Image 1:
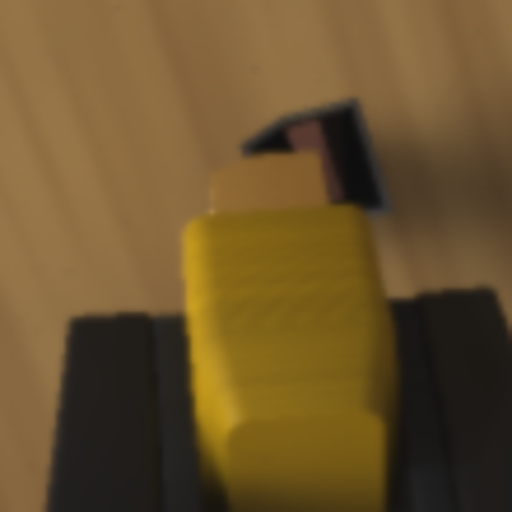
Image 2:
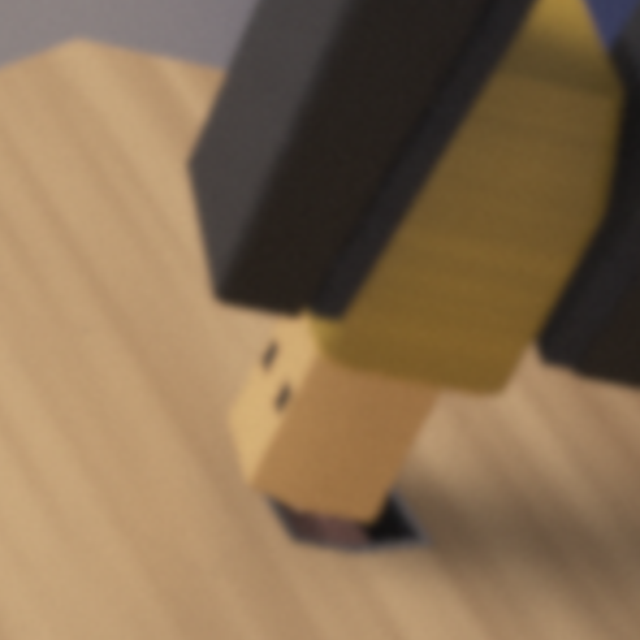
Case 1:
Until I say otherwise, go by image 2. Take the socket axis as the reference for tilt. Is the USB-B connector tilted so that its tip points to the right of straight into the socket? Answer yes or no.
no
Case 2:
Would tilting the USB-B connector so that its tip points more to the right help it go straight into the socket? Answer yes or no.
yes
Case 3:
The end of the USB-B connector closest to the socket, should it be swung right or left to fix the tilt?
It should be swung right.
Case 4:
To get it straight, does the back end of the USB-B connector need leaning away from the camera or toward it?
Toward the camera
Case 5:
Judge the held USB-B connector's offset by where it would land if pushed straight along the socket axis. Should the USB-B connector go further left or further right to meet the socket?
right
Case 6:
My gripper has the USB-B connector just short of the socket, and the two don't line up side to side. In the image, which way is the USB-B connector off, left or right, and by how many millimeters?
Left, 2.6 mm
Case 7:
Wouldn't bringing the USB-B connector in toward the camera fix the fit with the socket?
No
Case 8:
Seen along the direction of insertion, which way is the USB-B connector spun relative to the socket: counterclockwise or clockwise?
It's spun clockwise.
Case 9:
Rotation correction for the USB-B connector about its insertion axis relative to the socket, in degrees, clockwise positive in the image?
-15
